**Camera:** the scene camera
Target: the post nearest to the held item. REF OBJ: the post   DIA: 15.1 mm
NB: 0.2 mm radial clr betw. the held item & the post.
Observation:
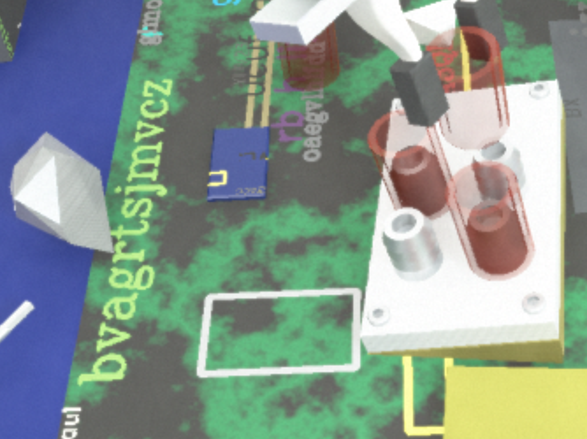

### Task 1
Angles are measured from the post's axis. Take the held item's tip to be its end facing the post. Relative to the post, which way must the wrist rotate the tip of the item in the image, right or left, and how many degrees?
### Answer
Right, 4 degrees
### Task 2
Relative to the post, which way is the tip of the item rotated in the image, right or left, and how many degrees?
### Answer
Left, 4 degrees
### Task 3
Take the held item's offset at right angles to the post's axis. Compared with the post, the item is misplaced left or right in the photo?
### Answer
Left
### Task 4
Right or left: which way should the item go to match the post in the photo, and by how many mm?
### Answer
Right, 3 mm
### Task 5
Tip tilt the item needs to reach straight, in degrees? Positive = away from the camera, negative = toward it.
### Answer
-7°
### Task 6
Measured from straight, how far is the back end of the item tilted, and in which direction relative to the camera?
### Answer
7°, toward the camera
